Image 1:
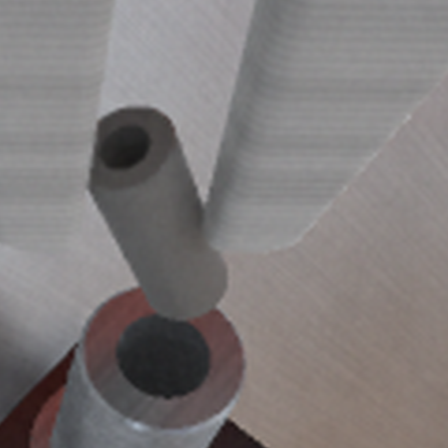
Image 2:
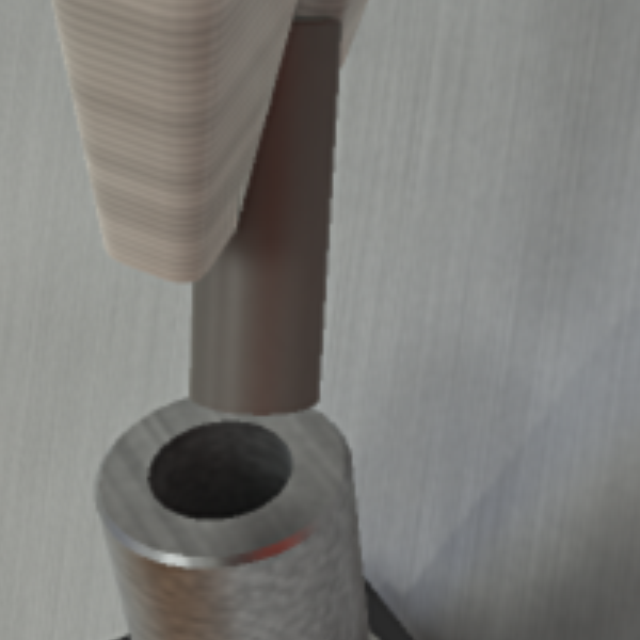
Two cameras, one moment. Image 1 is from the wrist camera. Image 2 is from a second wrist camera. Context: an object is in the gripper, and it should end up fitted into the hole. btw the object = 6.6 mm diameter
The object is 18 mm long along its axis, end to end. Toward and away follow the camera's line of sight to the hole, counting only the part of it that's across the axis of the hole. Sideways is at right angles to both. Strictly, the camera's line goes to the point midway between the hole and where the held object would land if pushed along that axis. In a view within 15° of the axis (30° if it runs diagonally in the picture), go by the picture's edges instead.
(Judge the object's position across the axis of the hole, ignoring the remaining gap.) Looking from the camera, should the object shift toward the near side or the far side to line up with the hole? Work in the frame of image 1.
Near side
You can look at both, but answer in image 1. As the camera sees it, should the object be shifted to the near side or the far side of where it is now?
the near side
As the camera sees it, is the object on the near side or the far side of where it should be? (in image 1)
the far side
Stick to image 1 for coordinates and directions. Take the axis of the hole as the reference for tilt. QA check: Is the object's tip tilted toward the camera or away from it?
The tip is tilted 12° away from the camera.
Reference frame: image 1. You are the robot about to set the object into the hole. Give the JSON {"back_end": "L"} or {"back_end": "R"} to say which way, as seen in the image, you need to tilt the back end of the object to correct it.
{"back_end": "R"}
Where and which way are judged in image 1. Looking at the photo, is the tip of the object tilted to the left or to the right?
To the right.
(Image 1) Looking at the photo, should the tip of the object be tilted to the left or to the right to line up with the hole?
To the left.
